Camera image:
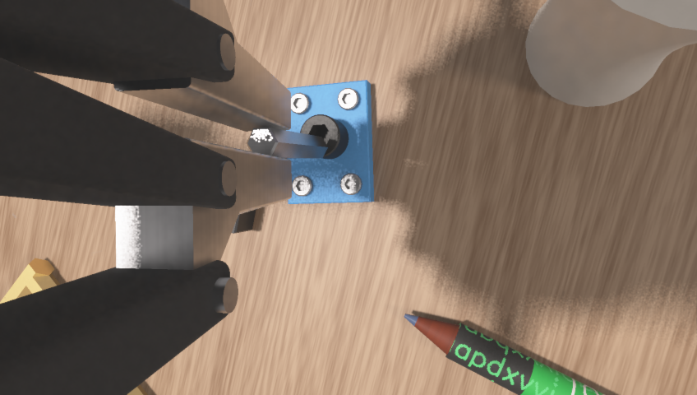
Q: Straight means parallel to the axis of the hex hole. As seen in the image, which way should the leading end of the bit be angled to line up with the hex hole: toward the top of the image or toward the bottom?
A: bottom
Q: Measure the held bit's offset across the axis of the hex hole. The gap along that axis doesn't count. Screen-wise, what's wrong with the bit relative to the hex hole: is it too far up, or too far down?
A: It's too far down on the screen.
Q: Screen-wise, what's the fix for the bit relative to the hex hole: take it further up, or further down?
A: Take it further up on the screen.
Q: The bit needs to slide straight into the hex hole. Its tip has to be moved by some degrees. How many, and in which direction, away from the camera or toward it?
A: 5.1 degrees, toward the camera.
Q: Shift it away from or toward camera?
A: Away
